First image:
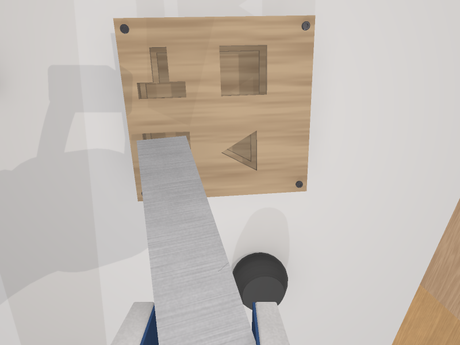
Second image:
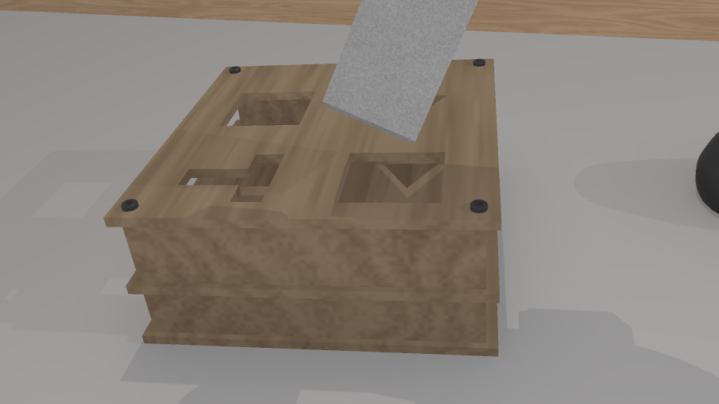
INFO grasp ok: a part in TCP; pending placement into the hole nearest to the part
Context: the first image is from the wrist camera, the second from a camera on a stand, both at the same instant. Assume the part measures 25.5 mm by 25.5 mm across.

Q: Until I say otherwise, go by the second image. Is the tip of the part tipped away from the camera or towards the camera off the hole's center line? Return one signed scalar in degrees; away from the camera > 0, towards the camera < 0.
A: -9

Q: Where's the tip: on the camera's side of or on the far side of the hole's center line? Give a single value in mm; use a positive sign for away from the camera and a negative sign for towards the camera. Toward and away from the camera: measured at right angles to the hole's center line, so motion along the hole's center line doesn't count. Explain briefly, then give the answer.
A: The second image: tip at (373, 115), hole at (392, 176)
The first image: tip at (163, 155), hole at (168, 155)
Let g be the gap along the axis, d the offset away from the second image's camera, and s the offset to the right in the second image
s ≈ -4.0 mm
In the second image it looks 16.8 mm out along the axis: 0.87 g + 0.49 d + 0.01 s = 16.8
In the first image it looks 1.6 mm out along the axis: 0.26 g - 0.64 d + 0.72 s = 1.6
Solving: g = 19.0 mm, d = 0.7 mm
Final answer: 0.7

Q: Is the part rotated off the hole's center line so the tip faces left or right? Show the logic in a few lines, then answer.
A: Tip at (373, 115)
30 mm back along its center line: (417, 8)
If it were straight, that would be at (363, 4)
The difference has a component of 53.8 px right
At about 3.99 px/mm, that's 53.8 / 3.99 = 13.5 mm
Its tail end leans asin(13.5 / 30) = 27° that way, so its tip points left
Final answer: left
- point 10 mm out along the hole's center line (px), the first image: (166, 159)
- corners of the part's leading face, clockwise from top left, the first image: (139, 140), (183, 136), (184, 169), (144, 174)
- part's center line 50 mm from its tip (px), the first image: (178, 225)
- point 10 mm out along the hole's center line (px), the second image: (390, 144)
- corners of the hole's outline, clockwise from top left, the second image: (350, 152), (445, 151), (440, 203), (333, 202)
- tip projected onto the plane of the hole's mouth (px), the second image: (378, 176)
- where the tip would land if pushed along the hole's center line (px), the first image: (167, 149)

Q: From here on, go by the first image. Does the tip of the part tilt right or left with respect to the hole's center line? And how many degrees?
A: left, 13 deg

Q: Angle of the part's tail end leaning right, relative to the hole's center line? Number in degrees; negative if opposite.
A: 13

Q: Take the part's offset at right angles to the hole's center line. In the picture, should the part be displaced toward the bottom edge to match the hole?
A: Yes

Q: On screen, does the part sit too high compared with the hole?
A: Yes
